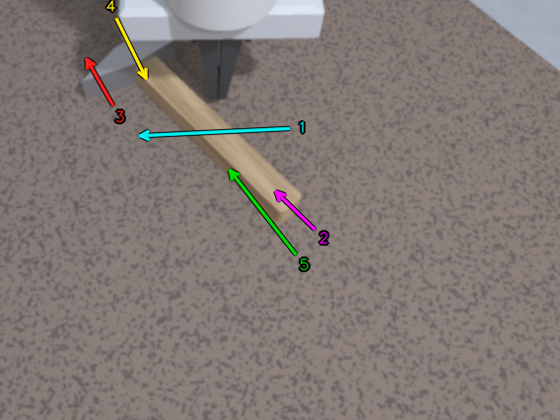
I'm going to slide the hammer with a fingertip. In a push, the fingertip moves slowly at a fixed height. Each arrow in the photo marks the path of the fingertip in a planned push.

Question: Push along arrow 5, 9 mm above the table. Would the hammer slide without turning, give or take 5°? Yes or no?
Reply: Yes
